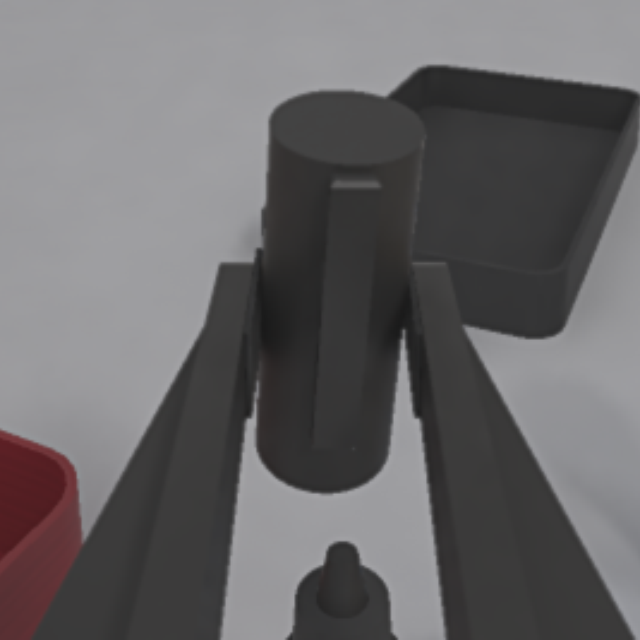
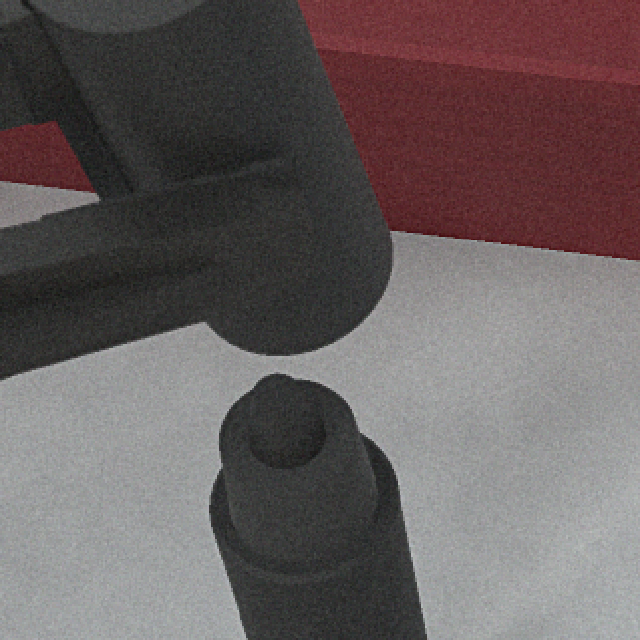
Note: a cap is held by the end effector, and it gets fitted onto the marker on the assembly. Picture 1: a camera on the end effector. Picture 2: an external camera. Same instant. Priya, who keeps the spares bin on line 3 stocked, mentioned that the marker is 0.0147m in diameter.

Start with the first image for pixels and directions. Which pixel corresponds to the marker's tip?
(342, 552)

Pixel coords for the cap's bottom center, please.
(322, 442)

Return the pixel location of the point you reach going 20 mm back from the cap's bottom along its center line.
(331, 324)

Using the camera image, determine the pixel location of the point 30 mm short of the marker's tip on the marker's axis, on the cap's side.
(343, 363)

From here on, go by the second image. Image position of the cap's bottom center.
(292, 266)

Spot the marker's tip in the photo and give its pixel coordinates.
(276, 392)

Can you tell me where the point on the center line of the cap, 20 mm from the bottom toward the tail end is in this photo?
(234, 144)

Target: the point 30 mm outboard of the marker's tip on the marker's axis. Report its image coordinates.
(226, 197)

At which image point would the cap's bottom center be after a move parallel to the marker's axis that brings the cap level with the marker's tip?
(313, 358)

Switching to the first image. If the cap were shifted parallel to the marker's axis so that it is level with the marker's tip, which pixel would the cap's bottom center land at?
(322, 530)

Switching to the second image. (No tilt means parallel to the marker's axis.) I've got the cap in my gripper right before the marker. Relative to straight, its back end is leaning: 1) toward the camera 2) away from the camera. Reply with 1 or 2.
1

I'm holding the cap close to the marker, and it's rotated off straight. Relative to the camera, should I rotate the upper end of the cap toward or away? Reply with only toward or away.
away

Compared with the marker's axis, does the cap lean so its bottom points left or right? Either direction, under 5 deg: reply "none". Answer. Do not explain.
Right

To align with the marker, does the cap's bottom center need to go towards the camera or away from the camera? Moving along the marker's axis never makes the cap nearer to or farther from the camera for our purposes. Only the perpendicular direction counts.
Towards

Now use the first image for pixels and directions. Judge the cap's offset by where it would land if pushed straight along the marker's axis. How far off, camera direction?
4.2 mm too far from the camera.

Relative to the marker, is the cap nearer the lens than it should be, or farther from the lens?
Farther

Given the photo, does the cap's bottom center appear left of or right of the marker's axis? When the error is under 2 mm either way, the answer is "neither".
Left

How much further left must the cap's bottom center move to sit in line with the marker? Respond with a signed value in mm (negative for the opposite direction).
-2.7
